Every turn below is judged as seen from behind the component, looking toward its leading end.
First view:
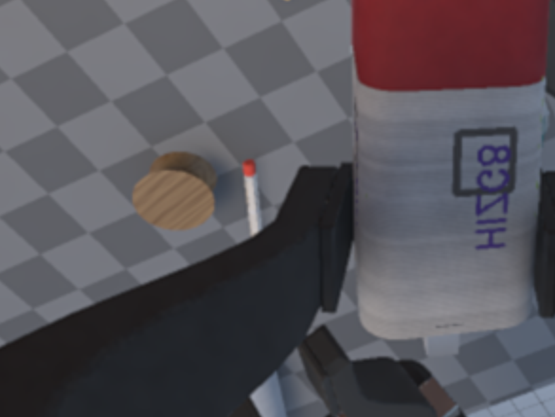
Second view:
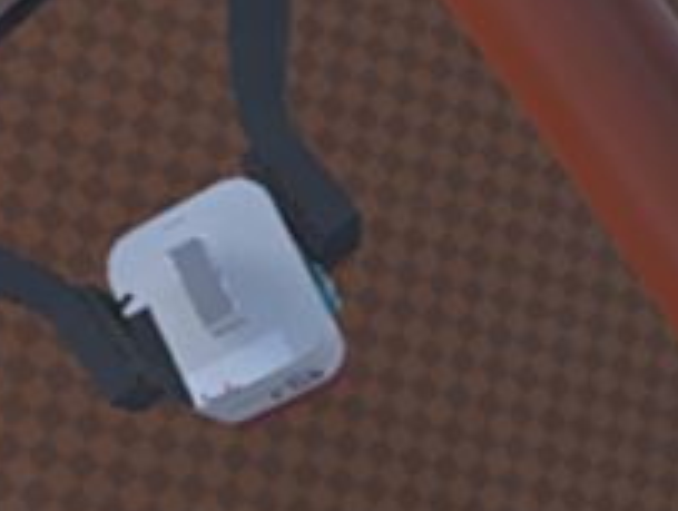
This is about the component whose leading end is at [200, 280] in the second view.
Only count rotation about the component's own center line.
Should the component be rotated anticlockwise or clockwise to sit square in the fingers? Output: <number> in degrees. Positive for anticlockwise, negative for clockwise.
-11
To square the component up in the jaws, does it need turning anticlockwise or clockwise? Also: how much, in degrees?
clockwise, 11°
